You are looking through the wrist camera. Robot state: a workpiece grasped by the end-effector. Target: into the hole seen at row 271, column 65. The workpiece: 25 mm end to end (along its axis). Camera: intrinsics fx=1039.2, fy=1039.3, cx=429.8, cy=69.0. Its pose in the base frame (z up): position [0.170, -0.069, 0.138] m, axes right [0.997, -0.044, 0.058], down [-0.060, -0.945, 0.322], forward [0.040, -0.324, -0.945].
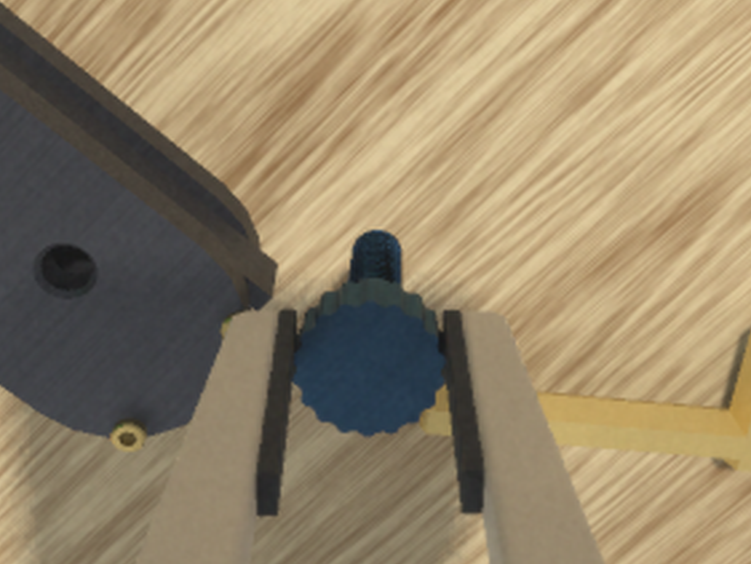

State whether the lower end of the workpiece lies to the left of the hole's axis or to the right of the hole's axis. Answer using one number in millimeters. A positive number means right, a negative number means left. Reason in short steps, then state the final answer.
Tip at (377, 251), hole at (65, 271)
Gap along the axis ≈ 10.6 mm
Pushed straight in, it lands at (376, 210)
Its miss has a component of 283.7 px right
Scale that way ≈ 8.02 px/mm
Offset = 283.7 / 8.02 = 35.4 mm
Answer: 35.4

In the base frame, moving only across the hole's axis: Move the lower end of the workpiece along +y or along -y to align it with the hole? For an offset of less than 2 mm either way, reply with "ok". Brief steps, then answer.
Move right ≈ -35.4 mm, along [0.94, -0.34, 0.00]
Move to the far side ≈ 18.8 mm, along [-0.34, -0.94, 0.00]
y: -35.4 × -0.34 + 18.8 × -0.94 = -5.6 mm
Answer: -y

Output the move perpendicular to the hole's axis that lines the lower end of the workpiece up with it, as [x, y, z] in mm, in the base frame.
[-39.7, -5.6, 0.0]

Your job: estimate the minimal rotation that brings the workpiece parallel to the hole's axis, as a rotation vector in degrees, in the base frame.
[3, 2, 0]

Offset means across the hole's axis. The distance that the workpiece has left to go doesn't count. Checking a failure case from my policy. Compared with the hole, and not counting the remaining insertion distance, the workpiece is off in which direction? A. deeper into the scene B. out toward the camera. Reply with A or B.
B

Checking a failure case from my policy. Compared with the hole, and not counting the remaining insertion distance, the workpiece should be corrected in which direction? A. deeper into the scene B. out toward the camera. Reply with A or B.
A

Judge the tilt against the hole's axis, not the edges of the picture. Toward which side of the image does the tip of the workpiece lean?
Right

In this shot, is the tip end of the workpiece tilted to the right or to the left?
It's tilted to the right.

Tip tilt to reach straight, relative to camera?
2° toward the camera.

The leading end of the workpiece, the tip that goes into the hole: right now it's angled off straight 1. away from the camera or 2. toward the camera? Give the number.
1

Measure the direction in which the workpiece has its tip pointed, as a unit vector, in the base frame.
[0.04, -0.05, -1.00]

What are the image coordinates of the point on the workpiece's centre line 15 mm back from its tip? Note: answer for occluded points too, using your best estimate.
(372, 316)

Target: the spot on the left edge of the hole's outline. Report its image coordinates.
(39, 265)

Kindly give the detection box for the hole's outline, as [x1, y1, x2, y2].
[38, 248, 91, 293]

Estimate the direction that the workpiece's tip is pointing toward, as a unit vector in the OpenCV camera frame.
[-0.02, -0.27, 0.96]

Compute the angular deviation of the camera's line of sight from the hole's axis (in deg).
33

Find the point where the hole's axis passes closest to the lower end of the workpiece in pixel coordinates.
(40, 317)

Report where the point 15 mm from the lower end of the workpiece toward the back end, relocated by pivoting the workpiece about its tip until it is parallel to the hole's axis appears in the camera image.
(378, 322)

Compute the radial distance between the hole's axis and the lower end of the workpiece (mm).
40.1
